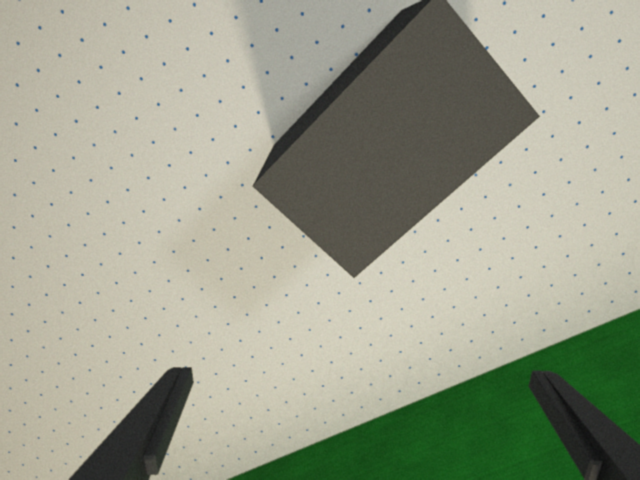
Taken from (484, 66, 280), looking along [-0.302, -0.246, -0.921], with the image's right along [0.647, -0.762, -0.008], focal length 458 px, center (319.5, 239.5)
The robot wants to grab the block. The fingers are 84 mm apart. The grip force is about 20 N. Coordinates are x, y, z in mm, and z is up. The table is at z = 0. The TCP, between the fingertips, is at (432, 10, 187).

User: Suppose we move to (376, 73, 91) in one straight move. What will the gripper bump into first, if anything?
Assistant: Nothing

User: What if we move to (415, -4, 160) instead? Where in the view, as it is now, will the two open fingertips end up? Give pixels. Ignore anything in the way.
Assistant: (219, 373) and (479, 376)
